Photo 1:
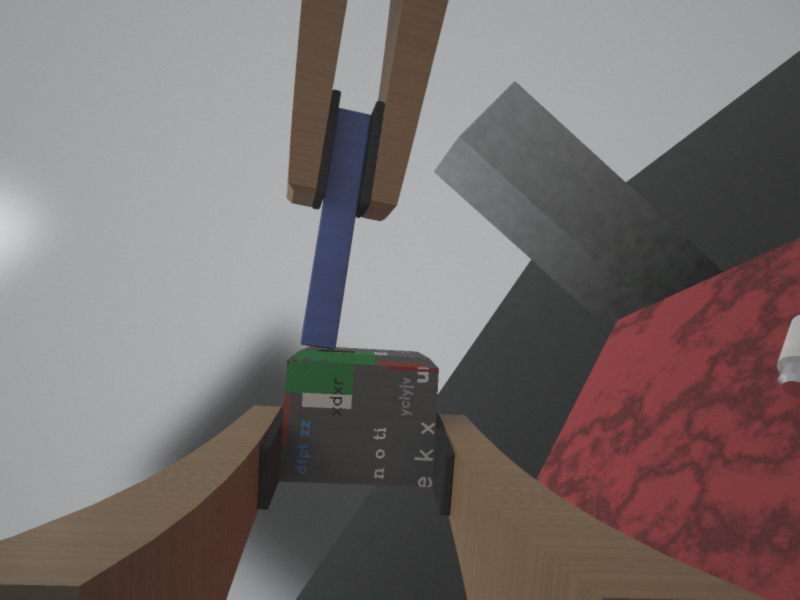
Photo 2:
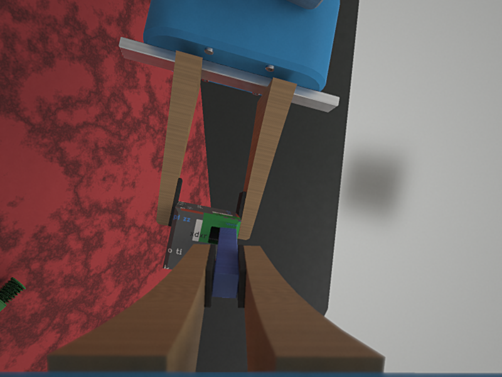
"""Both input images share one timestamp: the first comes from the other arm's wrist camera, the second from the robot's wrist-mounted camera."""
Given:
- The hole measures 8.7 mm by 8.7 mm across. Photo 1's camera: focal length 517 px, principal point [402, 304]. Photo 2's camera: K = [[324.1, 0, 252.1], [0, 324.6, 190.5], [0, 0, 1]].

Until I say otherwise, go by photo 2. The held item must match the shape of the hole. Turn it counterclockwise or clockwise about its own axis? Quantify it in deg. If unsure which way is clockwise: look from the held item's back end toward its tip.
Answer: clockwise, 6°
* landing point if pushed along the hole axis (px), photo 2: [227, 235]
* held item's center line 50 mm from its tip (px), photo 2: [225, 274]
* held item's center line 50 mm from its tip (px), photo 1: [348, 151]
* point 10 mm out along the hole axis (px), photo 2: [219, 240]
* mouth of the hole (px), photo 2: [217, 236]
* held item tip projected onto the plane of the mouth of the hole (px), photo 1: [317, 350]
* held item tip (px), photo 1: [317, 346]
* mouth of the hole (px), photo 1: [337, 350]
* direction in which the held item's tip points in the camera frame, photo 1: [-0.14, 0.98, -0.13]

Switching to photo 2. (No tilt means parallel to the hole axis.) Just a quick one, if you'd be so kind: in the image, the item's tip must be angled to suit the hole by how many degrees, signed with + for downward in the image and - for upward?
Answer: +3°

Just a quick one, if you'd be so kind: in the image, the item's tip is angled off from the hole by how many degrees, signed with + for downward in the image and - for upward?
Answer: -3°

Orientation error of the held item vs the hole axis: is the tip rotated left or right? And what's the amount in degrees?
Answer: right, 6°

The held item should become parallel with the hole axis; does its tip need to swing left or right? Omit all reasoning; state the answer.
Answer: left

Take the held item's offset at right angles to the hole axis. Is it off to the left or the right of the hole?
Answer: right
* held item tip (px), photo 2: [227, 235]

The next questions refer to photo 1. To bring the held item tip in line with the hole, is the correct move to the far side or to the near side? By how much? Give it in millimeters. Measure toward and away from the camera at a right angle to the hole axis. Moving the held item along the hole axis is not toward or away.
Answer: far side, 0.8 mm

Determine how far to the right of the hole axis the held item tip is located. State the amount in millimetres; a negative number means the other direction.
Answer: -4.7

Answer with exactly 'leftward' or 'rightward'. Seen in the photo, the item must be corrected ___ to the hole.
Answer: rightward
